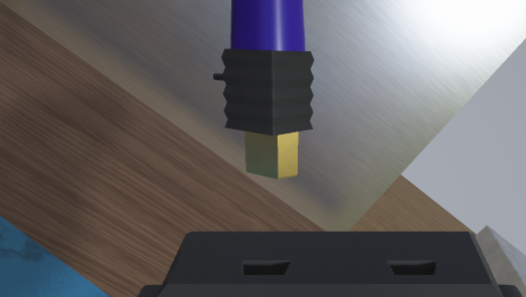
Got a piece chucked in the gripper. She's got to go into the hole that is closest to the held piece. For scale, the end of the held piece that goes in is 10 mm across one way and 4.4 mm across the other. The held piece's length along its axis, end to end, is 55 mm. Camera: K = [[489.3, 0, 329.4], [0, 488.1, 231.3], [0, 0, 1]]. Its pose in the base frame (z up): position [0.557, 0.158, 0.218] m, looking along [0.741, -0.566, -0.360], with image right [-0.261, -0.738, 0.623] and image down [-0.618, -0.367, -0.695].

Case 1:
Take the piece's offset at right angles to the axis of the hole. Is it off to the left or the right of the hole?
right
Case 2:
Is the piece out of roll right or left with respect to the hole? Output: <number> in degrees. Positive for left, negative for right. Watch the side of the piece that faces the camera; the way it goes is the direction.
36.8
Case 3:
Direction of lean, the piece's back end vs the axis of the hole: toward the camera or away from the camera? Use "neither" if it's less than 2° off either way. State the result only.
Away
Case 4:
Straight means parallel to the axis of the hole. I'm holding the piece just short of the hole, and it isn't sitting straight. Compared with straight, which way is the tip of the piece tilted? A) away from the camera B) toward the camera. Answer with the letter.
B
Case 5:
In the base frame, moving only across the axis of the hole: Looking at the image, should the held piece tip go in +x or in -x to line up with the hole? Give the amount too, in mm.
+x, 2.1 mm
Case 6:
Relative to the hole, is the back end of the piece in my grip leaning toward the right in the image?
Yes
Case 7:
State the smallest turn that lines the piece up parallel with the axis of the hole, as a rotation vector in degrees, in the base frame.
[-5, -8, 7]
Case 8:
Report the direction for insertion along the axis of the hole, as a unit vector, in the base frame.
[-0.13, -0.61, -0.78]
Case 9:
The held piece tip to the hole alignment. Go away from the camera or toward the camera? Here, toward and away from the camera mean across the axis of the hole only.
Away
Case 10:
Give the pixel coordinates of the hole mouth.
(265,267)
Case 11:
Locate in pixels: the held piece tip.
(269,173)
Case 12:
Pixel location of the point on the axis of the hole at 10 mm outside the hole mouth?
(261,227)
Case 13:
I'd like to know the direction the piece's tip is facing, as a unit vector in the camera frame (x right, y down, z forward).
[-0.03, 0.93, 0.35]
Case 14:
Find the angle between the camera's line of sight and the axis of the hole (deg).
54.2°
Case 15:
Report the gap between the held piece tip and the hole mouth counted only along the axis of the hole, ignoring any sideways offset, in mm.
22.8 mm
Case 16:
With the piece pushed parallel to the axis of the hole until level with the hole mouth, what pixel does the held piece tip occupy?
(276,271)
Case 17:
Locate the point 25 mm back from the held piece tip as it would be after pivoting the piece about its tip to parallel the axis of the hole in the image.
(259,31)
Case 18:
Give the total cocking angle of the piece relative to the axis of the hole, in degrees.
11.3°
